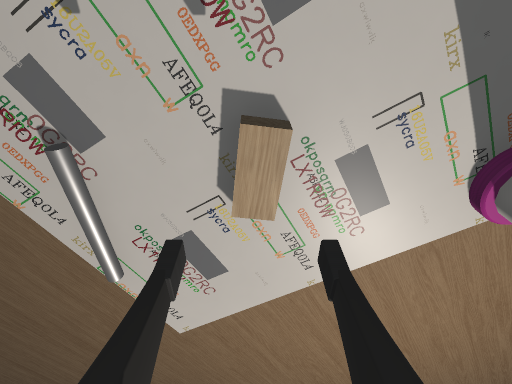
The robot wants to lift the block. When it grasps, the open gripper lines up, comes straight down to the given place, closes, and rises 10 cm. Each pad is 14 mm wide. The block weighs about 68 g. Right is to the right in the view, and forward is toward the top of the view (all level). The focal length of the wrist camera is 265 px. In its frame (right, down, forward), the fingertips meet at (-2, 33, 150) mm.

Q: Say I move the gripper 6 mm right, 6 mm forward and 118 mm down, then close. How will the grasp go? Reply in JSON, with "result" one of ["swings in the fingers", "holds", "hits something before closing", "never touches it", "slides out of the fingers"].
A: {"result": "holds"}
